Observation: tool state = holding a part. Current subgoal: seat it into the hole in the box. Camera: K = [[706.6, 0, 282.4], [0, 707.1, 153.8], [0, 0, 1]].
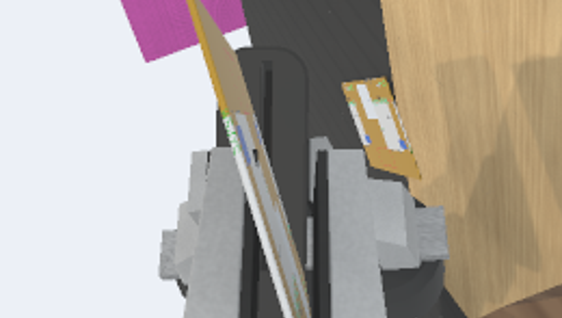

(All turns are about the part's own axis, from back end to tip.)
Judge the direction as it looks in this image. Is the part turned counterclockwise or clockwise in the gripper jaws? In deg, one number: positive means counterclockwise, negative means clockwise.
+18
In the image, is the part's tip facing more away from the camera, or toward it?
away
